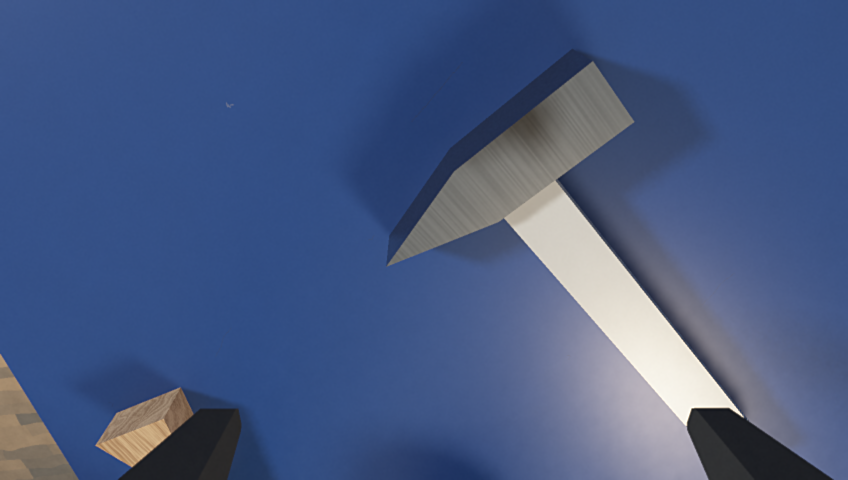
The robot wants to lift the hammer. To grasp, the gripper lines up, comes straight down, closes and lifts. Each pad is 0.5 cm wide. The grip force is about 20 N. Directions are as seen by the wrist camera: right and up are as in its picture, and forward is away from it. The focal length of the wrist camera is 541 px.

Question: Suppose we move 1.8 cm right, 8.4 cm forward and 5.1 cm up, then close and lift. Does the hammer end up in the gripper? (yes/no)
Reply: no
